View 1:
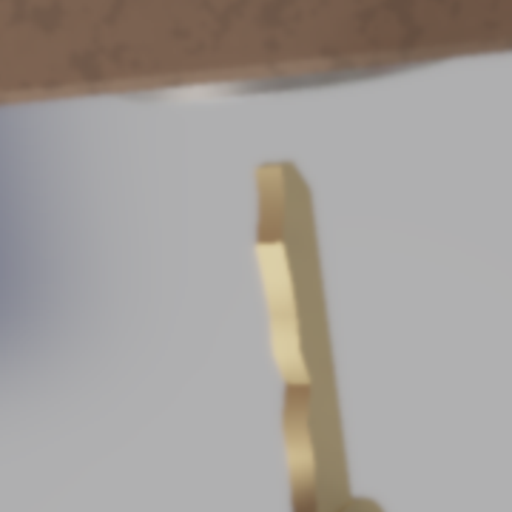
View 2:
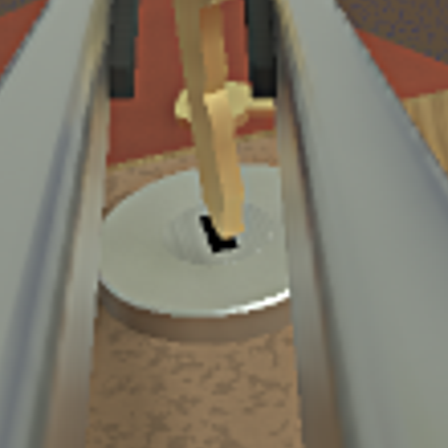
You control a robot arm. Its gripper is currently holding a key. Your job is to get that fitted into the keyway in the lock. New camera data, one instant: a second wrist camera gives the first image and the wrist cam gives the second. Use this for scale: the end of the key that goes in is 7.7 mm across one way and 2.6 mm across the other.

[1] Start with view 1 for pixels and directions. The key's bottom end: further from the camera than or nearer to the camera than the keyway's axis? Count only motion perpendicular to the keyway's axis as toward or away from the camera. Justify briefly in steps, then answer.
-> View 1: tip at (273, 164), keyway at (288, 71)
View 2: tip at (229, 230), keyway at (218, 232)
Let g be the gap along the axis, d the offset away from view 1's camera, and s the offset to the right in view 1
s ≈ -2.3 mm
In view 1 it looks 7.4 mm out along the axis: 0.99 g - 0.12 d = 7.4
In view 2 it looks 0.0 mm out along the axis: 0.83 g + 0.56 d + 0.06 s = 0.0
Solving: g = 6.4 mm, d = -9.2 mm
Final answer: nearer
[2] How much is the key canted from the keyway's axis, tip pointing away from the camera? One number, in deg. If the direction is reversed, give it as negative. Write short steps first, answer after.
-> Tip at (273, 164)
30 mm back along its center line: (319, 495)
If it were straight, that would be at (319, 495)
The difference has a component of 0.0 px nearer to the camera
At about 3.59 px/mm, that's 0.0 / 3.59 = 0.0 mm
Its back end leans asin(0.0 / 30) = 0° that way
Final answer: 0
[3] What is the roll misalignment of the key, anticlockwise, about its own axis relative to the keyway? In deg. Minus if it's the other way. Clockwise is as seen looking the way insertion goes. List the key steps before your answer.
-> Across its tip, its midline runs from (260, 164) to (287, 163)
Matched to the keyway, that would run from (258, 165) to (288, 162)
So it's rolled about 14° anticlockwise
Final answer: 14
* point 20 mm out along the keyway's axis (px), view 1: (318, 292)
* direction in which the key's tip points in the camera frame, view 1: [-0.13, -0.93, -0.35]
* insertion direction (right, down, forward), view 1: [-0.13, -0.93, -0.35]
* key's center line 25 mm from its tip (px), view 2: (202, 42)
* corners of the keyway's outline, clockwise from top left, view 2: (198, 217), (223, 211), (238, 248), (212, 254)
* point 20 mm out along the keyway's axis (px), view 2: (197, 91)
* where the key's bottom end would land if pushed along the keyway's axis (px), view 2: (236, 275)
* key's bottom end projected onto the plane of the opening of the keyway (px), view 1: (263, 88)
